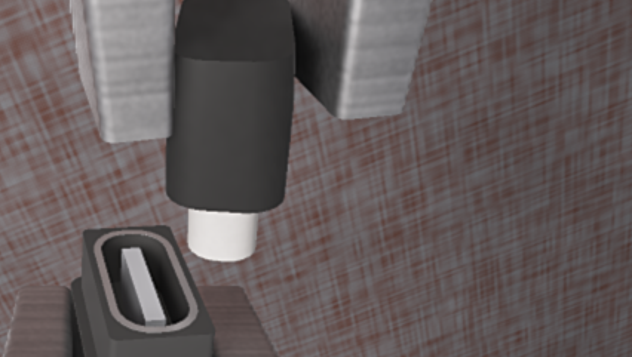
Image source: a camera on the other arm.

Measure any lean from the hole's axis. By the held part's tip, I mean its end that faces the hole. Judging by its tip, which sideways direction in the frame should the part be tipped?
Left

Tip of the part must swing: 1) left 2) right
1

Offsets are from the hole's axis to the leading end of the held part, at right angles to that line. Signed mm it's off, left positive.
-9.0 mm

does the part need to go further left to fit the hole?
yes

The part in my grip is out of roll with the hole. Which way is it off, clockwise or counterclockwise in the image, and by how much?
Clockwise, by 19°.

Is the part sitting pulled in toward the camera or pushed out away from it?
Pushed out away from the camera, 5.1 mm.

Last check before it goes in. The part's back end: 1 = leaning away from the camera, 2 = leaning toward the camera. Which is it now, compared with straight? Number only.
2

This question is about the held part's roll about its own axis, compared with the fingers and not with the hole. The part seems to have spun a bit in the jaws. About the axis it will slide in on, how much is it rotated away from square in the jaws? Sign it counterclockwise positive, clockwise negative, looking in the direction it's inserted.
-18°

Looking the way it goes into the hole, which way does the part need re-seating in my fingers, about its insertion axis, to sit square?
Counterclockwise
